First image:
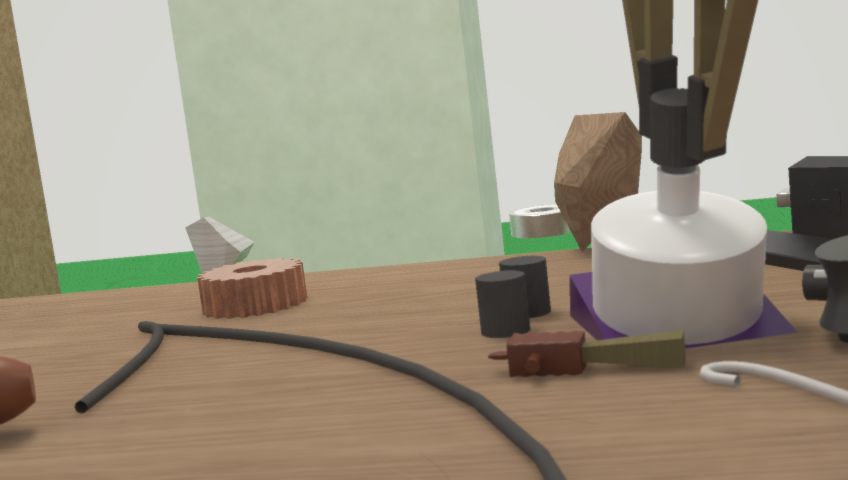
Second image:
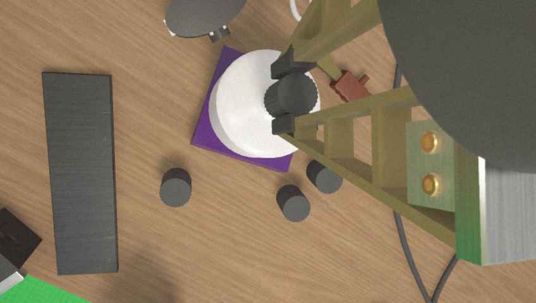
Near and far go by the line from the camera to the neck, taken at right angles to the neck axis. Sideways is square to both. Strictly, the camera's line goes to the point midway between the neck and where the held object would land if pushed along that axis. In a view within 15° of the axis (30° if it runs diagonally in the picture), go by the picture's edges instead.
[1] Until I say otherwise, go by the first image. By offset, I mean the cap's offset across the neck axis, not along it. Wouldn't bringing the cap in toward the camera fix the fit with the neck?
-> Yes
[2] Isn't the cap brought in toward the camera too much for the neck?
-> No
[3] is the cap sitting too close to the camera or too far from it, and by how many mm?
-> too far from the camera, 2.5 mm
